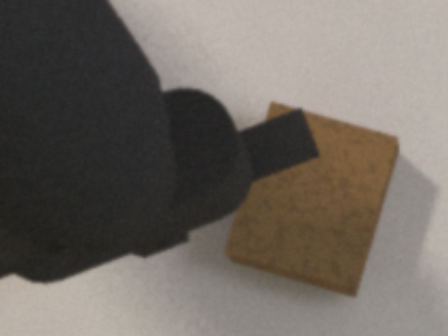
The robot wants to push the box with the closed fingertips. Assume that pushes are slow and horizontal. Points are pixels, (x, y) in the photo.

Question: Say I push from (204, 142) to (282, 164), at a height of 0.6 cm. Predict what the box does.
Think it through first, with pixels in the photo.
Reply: In the photo, it goes mostly right.
The center of mass is at (313, 200). Projected to the push's height, it's at (315, 204).
The push's line passes above the center of mass.
Pushing right, above the center of mass, turns it clockwise.
Answer: It slides, and turns clockwise by about 15° (seen from above).
